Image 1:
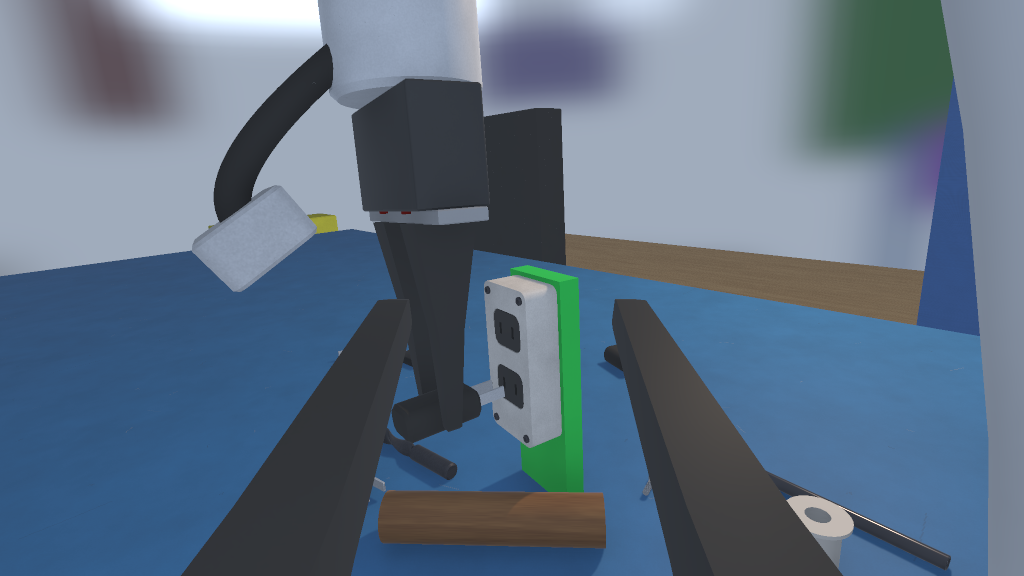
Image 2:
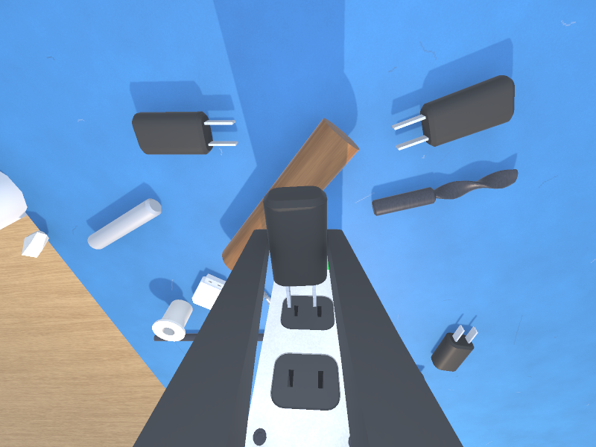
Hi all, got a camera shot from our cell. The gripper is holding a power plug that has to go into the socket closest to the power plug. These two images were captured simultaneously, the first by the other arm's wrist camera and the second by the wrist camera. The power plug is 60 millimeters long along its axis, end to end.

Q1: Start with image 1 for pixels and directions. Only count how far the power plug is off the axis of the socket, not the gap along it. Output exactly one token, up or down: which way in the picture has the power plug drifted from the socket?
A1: up

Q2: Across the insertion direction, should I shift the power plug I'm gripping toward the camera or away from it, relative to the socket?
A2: I should shift it away from the camera.

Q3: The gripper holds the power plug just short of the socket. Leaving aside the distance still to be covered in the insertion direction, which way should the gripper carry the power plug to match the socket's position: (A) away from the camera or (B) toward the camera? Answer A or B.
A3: A

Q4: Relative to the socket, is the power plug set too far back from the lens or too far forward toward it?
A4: Too far forward toward the lens, 3.8 mm.

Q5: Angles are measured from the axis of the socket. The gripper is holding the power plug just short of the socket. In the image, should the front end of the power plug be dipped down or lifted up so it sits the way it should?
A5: down

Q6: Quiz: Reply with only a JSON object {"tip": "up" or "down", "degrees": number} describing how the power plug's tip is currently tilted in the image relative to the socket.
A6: {"tip": "up", "degrees": 2.0}
